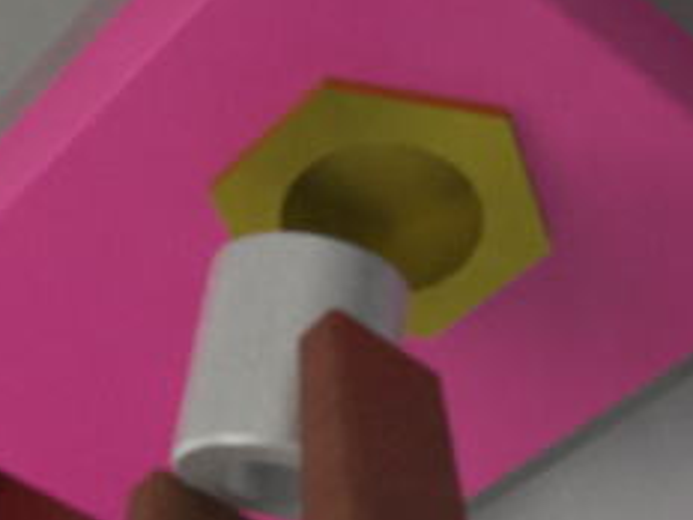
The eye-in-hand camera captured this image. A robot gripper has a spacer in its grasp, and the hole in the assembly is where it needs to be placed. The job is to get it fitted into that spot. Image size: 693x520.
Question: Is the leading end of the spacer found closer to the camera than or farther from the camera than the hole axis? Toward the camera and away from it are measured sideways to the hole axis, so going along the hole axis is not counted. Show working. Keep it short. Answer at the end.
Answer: Leading end at (310, 284), hole at (381, 223)
Gap along the axis ≈ 13.2 mm
Pushed straight in, it lands at (315, 184)
Its miss has a component of 36.7 px closer to the camera
Scale that way ≈ 8.03 px/mm
Offset = 36.7 / 8.03 = 4.6 mm
So: closer
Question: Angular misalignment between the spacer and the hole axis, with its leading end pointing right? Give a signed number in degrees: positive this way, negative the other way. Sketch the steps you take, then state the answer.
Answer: Leading end at (310, 284)
10 mm back along its center line: (291, 386)
If it were straight, that would be at (306, 367)
The difference has a component of 15.2 px left
At about 11.63 px/mm, that's 15.2 / 11.63 = 1.3 mm
Its back end leans asin(1.3 / 10) = 7° that way, so its leading end points right
So: 7
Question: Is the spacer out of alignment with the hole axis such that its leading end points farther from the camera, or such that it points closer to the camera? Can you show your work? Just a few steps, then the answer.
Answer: Leading end at (310, 284)
10 mm back along its center line: (291, 386)
If it were straight, that would be at (306, 367)
The difference has a component of 24.1 px farther from the camera
At about 7.9 px/mm, that's 24.1 / 7.9 = 3.1 mm
Its back end leans asin(3.1 / 10) = 18° that way, so its leading end points closer to the camera
So: closer
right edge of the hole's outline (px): (484, 225)
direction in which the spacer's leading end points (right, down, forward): [0.17, -0.93, 0.34]
